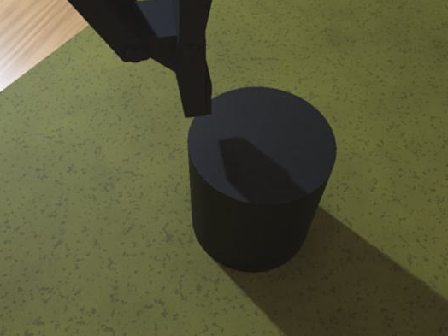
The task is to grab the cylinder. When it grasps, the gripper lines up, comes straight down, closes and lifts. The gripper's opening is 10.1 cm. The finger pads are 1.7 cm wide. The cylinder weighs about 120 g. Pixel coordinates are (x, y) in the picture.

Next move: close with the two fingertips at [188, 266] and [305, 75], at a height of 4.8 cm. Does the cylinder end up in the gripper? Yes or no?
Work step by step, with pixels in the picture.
Way in: clear.
The fingers overlap it by 1.0 cm from their tips.
Width at the pads: 5.3 cm
Once gripped, the pads press on it head-on.
Weight: about 120 g
Center of mass: [255, 182], 0.1 cm horizontally from the middle of where it's gripped
The pads can hold that.
Answer: Yes
